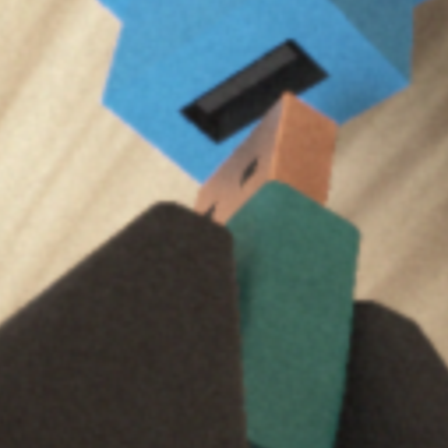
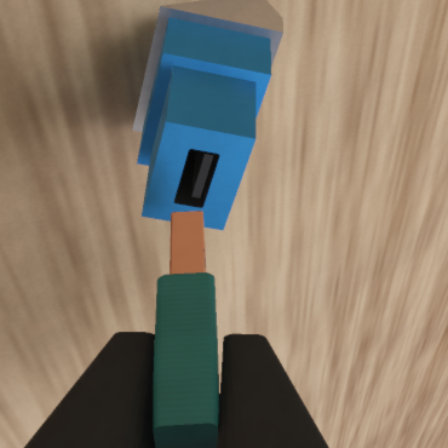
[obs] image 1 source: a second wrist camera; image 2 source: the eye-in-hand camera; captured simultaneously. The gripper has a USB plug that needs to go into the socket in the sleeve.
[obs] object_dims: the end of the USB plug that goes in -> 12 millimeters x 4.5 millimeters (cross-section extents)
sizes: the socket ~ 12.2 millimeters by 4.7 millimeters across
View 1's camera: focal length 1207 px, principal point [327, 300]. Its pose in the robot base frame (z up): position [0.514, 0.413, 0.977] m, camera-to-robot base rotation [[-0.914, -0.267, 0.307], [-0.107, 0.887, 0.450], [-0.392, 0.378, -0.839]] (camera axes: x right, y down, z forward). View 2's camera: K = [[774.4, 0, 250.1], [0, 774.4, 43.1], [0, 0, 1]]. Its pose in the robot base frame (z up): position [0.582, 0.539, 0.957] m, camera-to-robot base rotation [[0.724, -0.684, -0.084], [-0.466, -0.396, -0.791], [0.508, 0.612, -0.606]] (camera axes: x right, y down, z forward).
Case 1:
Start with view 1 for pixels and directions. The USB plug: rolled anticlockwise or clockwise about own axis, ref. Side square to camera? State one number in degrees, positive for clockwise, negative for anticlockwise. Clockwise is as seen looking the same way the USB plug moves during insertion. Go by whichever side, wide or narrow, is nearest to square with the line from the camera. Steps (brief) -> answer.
Across its tip, its midline runs from [240, 141] to [291, 173]
Square to the camera, that would run from [235, 151] to [296, 164]
So it's rolled about 25° clockwise
So: 25
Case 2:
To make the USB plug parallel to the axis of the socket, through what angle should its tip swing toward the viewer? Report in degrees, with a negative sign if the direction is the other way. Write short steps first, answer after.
Tip at [266, 157]
10 mm back along its center line: [246, 254]
If it were straight, that would be at [251, 261]
The difference has a component of 5.8 px toward the viewer
At about 9.87 px/mm, that's 5.8 / 9.87 = 0.6 mm
Its tail end leans asin(0.6 / 10) = 3° that way, so its tip points away from the viewer
So: 3
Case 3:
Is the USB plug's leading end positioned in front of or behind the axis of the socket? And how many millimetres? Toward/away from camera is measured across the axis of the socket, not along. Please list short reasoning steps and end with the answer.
View 1: tip at [266, 157], socket at [252, 93]
View 2: tip at [189, 237], socket at [196, 179]
Let g be the gap along the axis, d the offset away from view 1's camera, and s the offset to the right in view 1
s ≈ 1.7 mm
In view 1 it looks 4.3 mm out along the axis: 0.66 g + 0.75 d - 0.01 s = 4.3
In view 2 it looks 8.3 mm out along the axis: 0.73 g - 0.58 d + 0.37 s = 8.3
Solving: g = 8.9 mm, d = -2.1 mm
So: 2.1 mm in front
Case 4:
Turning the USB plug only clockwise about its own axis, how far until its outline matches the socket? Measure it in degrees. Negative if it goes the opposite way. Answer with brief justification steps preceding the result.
Across its tip, its midline runs from [240, 141] to [291, 173]
Matched to the socket, that would run from [245, 137] to [286, 177]
So it's rolled about 14° anticlockwise
So: 14
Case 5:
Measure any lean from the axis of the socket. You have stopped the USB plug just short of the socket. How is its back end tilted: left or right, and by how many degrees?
Left, 3°
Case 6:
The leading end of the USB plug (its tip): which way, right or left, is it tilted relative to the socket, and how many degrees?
Right, 3°
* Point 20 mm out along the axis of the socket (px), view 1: [221, 289]
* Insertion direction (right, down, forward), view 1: [0.06, -0.77, 0.64]
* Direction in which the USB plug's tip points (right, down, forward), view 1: [0.10, -0.72, 0.68]
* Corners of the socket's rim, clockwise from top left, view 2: [189, 148], [220, 154], [202, 208], [173, 203]
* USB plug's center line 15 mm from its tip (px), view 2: [188, 331]
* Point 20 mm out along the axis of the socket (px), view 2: [186, 291]
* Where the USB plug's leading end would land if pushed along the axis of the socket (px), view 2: [193, 191]
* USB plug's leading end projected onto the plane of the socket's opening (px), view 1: [277, 77]
